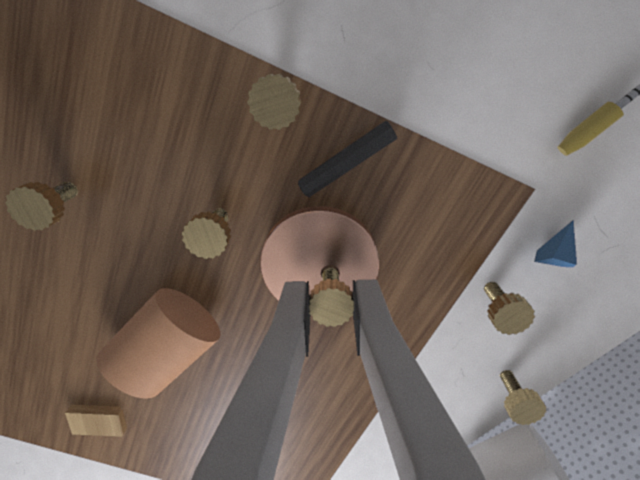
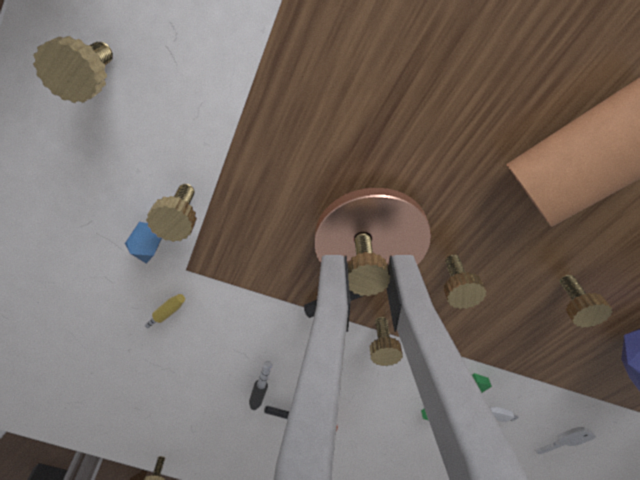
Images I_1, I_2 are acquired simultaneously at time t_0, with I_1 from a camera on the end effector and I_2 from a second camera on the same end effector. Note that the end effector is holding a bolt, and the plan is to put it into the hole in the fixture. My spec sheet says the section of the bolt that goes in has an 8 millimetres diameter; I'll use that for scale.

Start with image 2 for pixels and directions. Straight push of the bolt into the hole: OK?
Yes. It's lined up and straight, so guide it straight in.
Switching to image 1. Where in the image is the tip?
[330, 274]
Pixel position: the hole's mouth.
[330, 273]
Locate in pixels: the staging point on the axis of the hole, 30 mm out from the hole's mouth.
[331, 309]
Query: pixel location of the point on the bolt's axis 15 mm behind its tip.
[331, 291]
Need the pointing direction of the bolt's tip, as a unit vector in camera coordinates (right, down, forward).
[0.01, -0.42, 0.91]
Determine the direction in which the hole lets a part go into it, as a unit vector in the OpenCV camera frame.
[0.01, -0.42, 0.91]
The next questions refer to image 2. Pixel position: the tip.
[362, 240]
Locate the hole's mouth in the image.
[362, 238]
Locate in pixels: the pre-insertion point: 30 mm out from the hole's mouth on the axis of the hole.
[368, 283]
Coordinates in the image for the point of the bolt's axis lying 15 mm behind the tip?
[365, 261]
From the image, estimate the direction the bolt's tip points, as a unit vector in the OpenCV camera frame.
[0.00, -0.64, 0.77]
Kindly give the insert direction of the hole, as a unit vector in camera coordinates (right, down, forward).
[0.00, -0.64, 0.77]
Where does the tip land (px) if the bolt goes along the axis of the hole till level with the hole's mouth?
[362, 238]
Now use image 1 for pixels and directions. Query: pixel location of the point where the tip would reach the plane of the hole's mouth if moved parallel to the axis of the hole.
[330, 273]
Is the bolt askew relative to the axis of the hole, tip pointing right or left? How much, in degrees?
0°
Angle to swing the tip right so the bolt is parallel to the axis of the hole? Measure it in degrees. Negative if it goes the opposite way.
0
